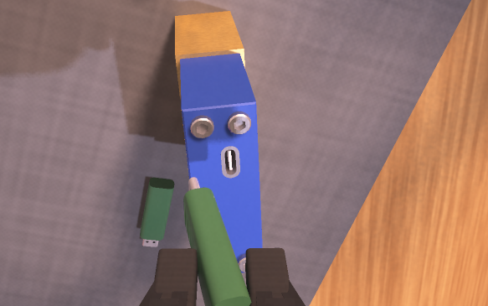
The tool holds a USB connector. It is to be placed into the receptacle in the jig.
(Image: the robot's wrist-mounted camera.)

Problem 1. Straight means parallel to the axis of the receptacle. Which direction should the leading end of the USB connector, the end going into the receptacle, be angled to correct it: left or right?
right
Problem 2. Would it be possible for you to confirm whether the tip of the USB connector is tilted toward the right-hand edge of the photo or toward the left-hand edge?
It is tilted toward the left-hand edge.
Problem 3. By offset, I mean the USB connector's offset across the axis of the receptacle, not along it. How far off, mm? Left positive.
11.4 mm
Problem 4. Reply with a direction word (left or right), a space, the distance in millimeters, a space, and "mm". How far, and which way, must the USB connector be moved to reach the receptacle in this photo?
right 11.4 mm
